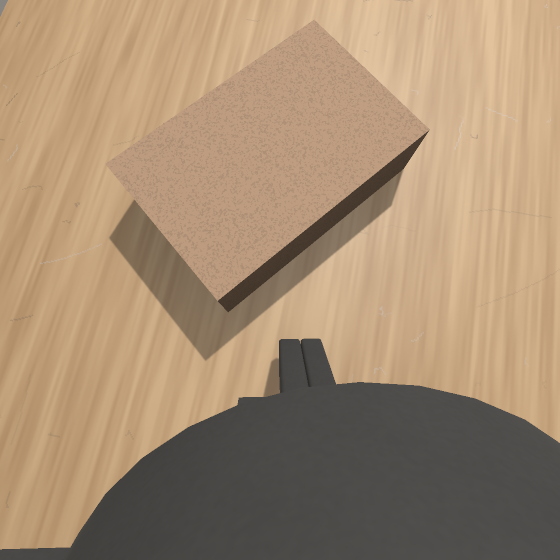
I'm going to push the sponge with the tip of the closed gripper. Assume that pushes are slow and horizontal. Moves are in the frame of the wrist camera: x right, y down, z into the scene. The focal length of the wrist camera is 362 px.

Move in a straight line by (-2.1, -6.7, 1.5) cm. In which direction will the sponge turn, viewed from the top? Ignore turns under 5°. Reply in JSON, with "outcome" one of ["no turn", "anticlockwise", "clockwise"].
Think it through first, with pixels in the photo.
The push goes from (299, 357) to (249, 197).
In the photo, it goes mostly up.
The center of mass is at (270, 166). Projected to the push's height, it's at (271, 176).
The push's line passes left of the center of mass.
Pushing up, left of the center of mass, turns it clockwise.
Answer: {"outcome": "clockwise"}
